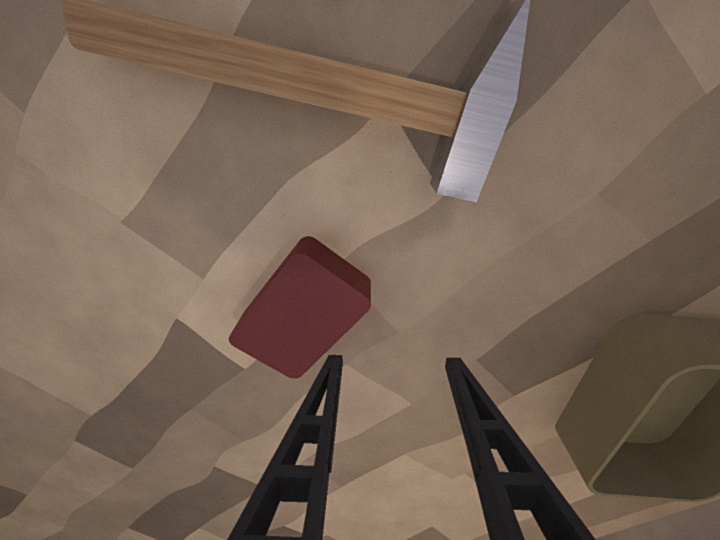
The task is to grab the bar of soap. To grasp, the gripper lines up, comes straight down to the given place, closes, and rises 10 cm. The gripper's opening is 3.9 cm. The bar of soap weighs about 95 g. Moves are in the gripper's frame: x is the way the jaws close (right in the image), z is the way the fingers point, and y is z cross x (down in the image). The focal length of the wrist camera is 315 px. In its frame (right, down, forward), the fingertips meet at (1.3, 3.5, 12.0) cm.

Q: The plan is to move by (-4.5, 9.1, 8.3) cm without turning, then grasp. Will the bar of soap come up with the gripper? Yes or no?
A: No

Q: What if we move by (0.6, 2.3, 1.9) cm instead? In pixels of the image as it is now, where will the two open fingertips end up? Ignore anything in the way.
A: (359, 366) and (443, 368)

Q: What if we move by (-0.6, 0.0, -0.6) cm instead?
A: (325, 370) and (432, 373)
